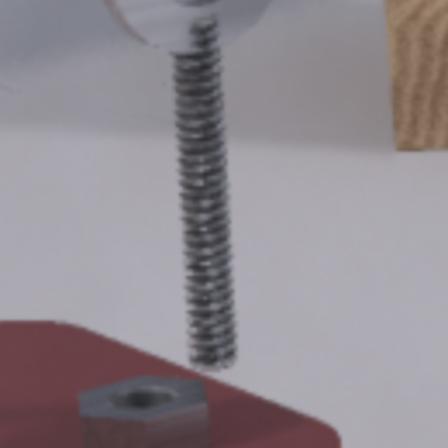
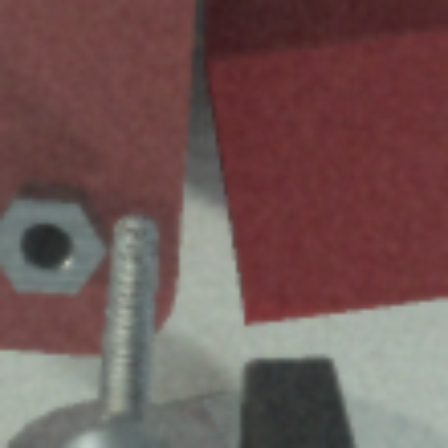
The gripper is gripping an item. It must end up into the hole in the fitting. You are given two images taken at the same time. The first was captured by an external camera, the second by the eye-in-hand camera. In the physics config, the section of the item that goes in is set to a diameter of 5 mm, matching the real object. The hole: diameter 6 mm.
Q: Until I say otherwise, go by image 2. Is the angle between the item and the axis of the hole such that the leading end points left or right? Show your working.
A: Leading end at (136, 231)
30 mm back along its center line: (124, 399)
If it were straight, that would be at (116, 393)
The difference has a component of 8.7 px right
At about 10.93 px/mm, that's 8.7 / 10.93 = 0.8 mm
Its tail end leans asin(0.8 / 30) = 2° that way, so its leading end points left
Answer: Left
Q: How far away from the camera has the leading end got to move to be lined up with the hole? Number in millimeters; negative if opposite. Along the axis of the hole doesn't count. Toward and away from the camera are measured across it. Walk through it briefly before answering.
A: Image 2: leading end at (136, 231), hole at (46, 248)
Image 1: leading end at (213, 363), hole at (141, 397)
Let g be the gap along the axis, d the offset away from image 2's camera, and s the offset to the right in image 2
s ≈ 9.7 mm
In image 2 it looks -4.2 mm out along the axis: 0.52 g + 0.85 d - 0.06 s = -4.2
In image 1 it looks 2.7 mm out along the axis: 0.95 g - 0.29 d + 0.12 s = 2.7
Solving: g = 0.3 mm, d = -4.4 mm
Answer: 4.4
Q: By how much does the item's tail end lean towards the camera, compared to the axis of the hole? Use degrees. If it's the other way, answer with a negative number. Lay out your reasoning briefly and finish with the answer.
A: If it were straight, the item would be seen about 30° from end-on
It's seen about 31° from end-on
Its tail end leans 31 - 30 = 1° farther from the camera, so its leading end points closer to the camera
Answer: -1
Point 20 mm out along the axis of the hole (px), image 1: (123, 196)
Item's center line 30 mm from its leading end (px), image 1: (197, 65)
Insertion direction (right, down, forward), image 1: [0.08, 0.96, 0.26]
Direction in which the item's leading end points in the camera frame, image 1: [0.05, 0.96, 0.26]
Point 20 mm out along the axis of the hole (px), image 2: (21, 348)
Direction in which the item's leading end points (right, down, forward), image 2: [0.02, -0.38, 0.93]
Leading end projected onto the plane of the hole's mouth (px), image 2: (136, 230)
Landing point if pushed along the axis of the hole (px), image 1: (213, 365)
